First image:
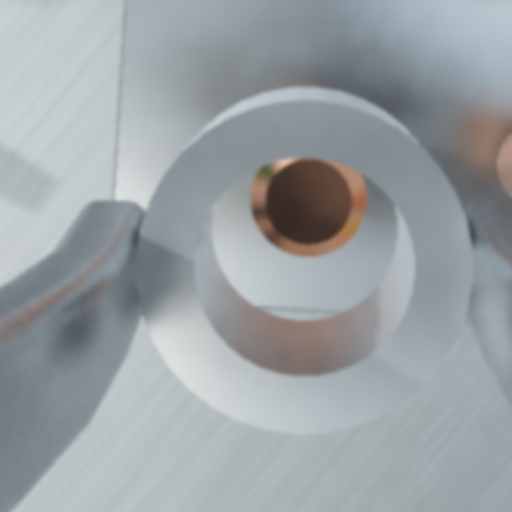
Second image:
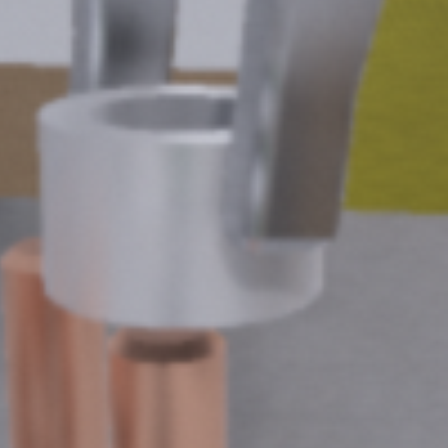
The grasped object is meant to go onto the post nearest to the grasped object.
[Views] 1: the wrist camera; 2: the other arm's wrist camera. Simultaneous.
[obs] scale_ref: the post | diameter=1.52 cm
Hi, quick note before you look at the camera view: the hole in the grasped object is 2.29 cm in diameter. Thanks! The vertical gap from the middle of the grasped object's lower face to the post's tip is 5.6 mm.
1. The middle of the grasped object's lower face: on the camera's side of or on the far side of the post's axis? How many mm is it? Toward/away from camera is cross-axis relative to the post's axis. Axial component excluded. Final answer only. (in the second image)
Far side, 0.7 mm

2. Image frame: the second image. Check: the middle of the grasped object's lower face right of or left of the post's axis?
Right

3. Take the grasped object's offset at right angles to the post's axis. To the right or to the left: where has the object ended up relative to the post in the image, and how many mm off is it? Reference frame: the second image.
To the right, 2.3 mm

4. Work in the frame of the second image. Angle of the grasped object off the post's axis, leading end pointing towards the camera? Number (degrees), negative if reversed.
0
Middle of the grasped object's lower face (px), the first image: (305, 228)
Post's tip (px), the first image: (308, 201)
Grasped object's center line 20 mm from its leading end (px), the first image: (304, 263)
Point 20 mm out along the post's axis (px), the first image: (309, 230)
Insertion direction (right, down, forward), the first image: [0.00, -0.03, 1.00]
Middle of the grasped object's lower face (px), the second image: (183, 284)
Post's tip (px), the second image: (166, 328)
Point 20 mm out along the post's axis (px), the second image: (163, 174)
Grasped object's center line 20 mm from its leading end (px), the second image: (183, 128)
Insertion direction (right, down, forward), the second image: [-0.01, 0.95, 0.32]
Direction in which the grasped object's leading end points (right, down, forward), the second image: [-0.01, 0.95, 0.32]
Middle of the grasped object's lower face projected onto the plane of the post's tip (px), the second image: (184, 326)
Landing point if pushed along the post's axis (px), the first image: (305, 220)
